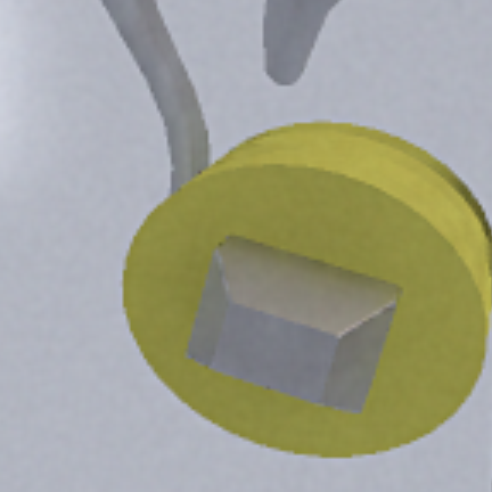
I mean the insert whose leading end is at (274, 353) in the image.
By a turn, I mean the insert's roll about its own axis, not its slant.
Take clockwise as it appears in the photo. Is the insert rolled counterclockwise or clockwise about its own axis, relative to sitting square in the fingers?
clockwise
